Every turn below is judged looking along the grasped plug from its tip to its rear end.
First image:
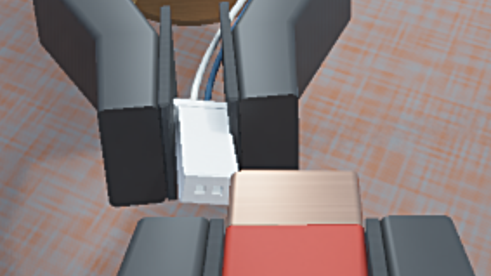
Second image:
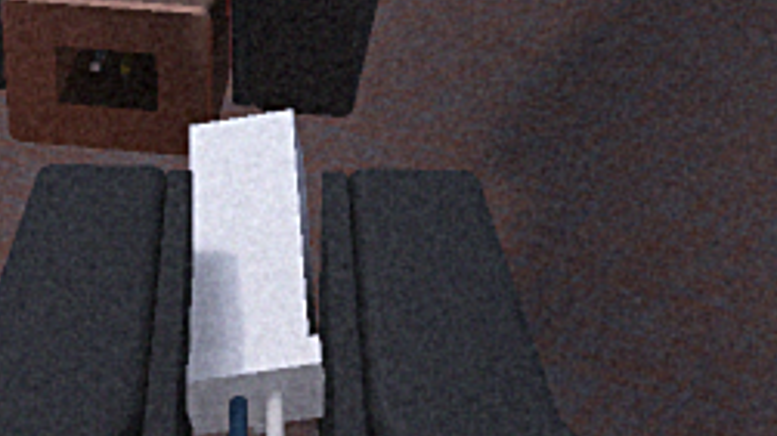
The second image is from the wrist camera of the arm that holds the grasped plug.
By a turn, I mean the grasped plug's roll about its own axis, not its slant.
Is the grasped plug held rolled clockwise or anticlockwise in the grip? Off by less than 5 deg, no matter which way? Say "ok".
clockwise
